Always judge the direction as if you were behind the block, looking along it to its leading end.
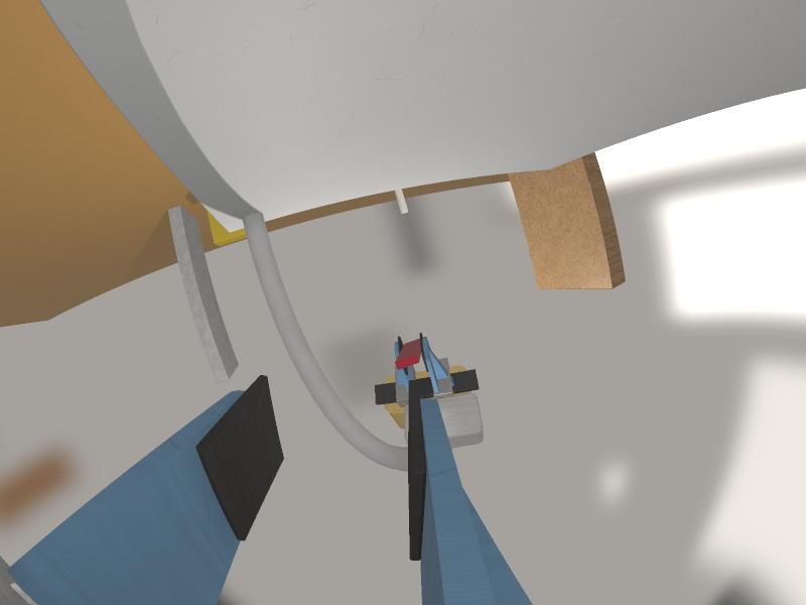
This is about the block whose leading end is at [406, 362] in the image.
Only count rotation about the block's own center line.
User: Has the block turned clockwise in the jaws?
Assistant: yes

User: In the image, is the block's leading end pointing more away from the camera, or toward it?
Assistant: toward

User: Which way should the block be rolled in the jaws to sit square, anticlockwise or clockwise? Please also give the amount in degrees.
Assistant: 11° anticlockwise
